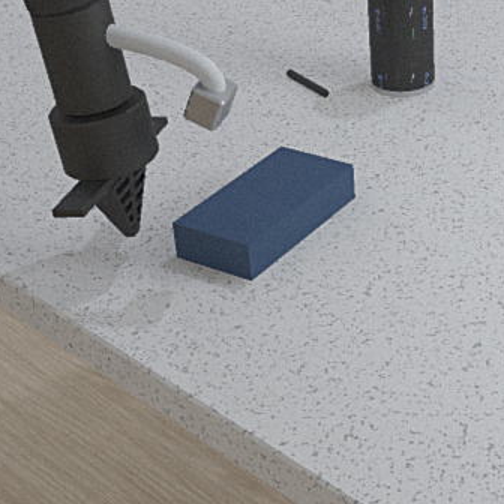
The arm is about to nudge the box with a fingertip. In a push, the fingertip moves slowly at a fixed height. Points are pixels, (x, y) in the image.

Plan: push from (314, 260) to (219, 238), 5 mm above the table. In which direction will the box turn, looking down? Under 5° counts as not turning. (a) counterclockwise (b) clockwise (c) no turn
b
